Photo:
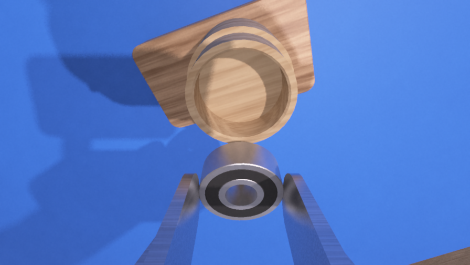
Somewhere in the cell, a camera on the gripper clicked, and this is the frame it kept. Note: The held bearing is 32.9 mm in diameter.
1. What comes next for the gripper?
Shift the held bearing 1 mm right and 33 mm to the near side. Then guide it straight in.
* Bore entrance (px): (241, 100)
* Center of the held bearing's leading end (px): (240, 172)
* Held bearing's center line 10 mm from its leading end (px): (241, 190)
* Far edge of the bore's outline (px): (242, 138)
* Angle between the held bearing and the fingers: 8°
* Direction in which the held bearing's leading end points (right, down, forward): [0.00, -0.56, 0.83]
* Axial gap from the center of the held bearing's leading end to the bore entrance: 2 mm
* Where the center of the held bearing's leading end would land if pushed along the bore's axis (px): (240, 168)
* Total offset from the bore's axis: 33 mm
